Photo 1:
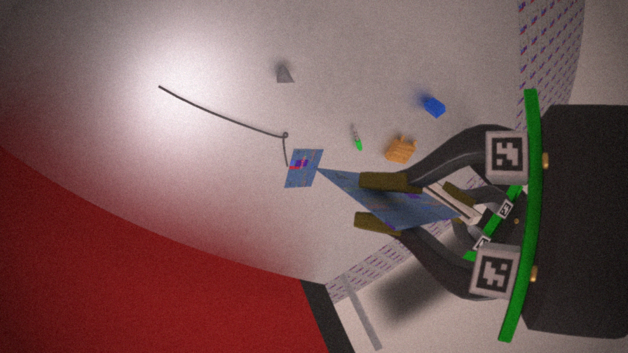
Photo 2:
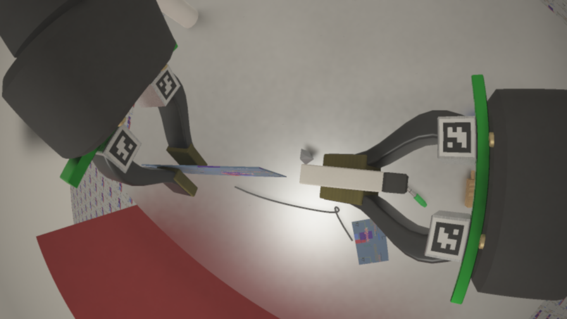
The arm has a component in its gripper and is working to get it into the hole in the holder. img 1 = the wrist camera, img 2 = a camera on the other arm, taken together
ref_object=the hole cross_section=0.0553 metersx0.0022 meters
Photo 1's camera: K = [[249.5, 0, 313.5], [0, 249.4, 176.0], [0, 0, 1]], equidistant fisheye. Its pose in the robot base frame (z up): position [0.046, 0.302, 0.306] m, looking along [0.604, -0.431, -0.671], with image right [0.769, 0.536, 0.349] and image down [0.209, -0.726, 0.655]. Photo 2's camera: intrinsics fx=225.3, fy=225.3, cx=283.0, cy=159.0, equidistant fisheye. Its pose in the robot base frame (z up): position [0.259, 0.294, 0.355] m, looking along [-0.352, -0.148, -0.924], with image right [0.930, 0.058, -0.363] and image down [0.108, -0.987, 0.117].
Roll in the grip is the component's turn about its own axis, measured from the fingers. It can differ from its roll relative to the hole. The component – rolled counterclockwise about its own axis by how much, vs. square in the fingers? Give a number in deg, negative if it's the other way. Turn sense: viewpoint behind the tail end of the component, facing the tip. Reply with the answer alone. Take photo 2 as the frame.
-25
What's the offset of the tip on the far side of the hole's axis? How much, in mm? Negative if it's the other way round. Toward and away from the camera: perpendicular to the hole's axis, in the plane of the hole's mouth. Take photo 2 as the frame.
+2.2
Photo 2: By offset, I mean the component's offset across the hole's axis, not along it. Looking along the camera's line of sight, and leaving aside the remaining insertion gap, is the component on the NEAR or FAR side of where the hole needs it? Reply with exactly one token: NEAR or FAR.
FAR
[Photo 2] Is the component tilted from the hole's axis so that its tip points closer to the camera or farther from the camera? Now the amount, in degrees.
2° closer
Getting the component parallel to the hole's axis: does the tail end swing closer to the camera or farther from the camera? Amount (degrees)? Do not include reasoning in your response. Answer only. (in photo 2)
2° closer
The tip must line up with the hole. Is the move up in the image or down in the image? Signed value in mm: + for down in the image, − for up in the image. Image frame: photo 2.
-1.2
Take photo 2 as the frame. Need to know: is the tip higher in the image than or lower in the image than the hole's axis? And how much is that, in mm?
1.2 mm lower
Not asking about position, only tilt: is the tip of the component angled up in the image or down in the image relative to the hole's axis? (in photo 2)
Up
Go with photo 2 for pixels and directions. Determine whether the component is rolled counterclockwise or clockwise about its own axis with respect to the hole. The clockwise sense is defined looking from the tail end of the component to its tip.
Counterclockwise
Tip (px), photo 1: [430, 196]
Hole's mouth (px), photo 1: [441, 197]
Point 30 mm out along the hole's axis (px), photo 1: [429, 195]
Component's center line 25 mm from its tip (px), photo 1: [414, 195]
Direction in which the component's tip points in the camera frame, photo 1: [0.77, 0.07, 0.63]
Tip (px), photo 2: [275, 173]
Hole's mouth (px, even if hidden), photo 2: [308, 174]
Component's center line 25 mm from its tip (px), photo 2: [237, 172]
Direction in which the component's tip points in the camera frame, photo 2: [0.97, 0.00, -0.26]
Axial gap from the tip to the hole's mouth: 19.9 mm
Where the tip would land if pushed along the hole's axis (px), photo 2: [309, 176]
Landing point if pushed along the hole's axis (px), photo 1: [438, 197]
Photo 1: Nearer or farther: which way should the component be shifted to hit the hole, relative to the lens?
Nearer
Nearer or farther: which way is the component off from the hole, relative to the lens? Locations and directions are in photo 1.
Farther
